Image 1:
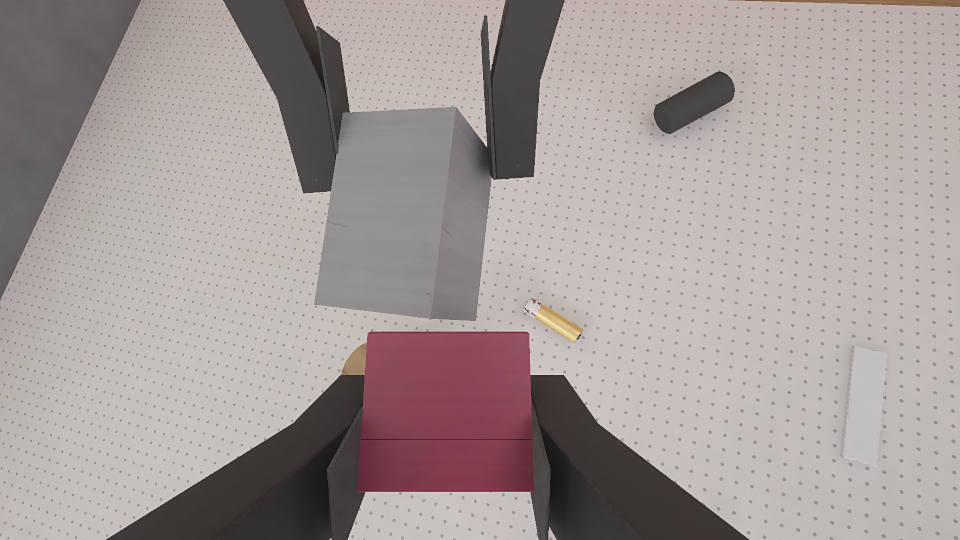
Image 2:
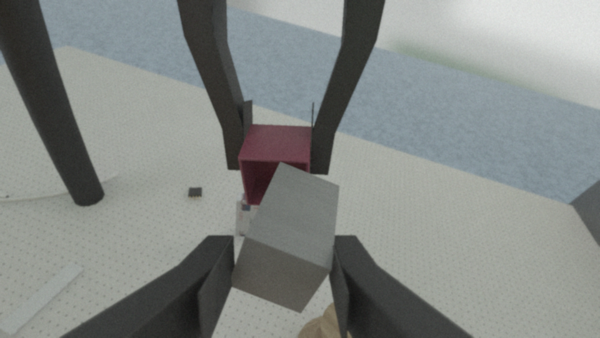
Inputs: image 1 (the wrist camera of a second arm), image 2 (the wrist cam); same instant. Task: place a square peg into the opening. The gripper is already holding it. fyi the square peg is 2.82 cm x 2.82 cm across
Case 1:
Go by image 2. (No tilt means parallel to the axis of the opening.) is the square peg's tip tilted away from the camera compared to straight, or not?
yes
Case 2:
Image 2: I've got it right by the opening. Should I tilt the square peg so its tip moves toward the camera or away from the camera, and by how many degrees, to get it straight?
Tip toward the camera, 8°
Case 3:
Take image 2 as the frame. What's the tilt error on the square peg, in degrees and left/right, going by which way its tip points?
7° right
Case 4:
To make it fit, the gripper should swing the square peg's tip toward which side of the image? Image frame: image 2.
Left
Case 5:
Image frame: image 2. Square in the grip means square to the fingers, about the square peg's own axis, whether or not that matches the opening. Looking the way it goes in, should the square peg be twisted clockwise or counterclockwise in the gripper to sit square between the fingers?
It should be twisted counterclockwise in the gripper.
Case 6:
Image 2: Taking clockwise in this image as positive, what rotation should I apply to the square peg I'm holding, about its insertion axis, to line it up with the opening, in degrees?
-18°
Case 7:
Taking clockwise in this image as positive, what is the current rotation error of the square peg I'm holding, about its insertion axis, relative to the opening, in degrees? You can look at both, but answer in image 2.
+18°
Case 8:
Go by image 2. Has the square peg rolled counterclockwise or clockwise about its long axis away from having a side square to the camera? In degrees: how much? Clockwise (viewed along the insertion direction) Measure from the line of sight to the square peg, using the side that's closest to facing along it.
Clockwise, 7°
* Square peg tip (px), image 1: [401, 313]
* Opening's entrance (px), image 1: [452, 338]
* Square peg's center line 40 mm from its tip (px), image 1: [422, 153]
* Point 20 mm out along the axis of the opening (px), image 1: [454, 256]
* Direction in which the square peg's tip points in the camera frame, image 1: [-0.11, 0.99, -0.11]
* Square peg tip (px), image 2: [299, 196]
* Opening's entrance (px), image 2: [275, 185]
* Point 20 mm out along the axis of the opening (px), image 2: [268, 218]
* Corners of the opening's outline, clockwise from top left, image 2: [240, 160], [306, 163], [304, 207], [248, 204]
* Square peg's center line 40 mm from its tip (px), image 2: [278, 267]
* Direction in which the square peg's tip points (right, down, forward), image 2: [0.18, -0.52, 0.83]
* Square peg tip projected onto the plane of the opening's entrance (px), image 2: [300, 187]
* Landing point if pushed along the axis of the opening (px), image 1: [400, 338]
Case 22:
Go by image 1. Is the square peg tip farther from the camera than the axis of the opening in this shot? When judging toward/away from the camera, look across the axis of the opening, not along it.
Yes
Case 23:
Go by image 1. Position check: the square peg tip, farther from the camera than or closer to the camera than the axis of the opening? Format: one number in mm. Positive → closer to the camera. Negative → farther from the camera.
-1.8
